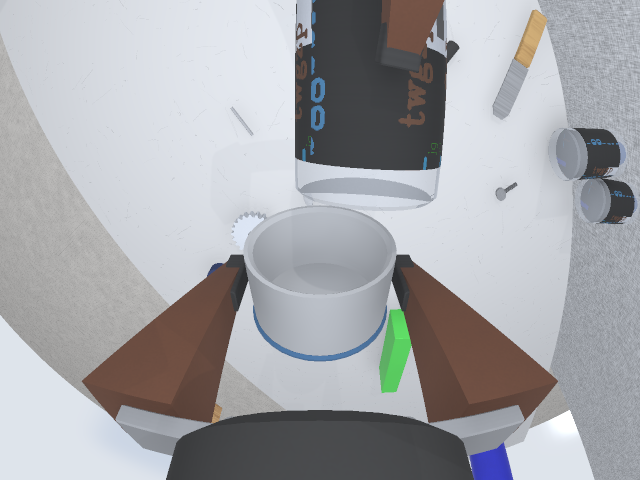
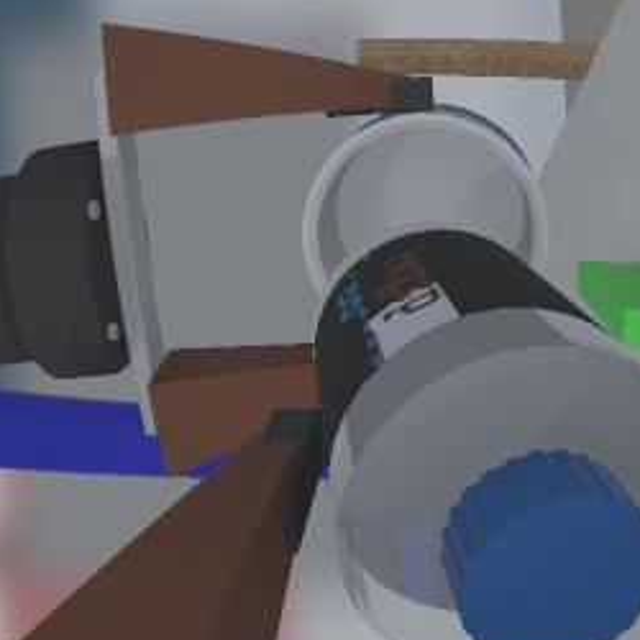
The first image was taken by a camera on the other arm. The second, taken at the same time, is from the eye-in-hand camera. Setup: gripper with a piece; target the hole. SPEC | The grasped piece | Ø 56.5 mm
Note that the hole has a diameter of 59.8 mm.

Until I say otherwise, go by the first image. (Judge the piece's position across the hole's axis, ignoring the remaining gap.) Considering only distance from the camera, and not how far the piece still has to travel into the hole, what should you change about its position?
Move it closer to the camera
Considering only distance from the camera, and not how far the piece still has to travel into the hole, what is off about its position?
It is too far from the camera
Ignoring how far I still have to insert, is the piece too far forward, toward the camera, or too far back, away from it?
It's too far back.
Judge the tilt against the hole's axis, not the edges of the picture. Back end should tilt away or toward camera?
toward
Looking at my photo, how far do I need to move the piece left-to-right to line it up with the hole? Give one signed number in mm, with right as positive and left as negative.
-18 mm
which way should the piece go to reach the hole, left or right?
left
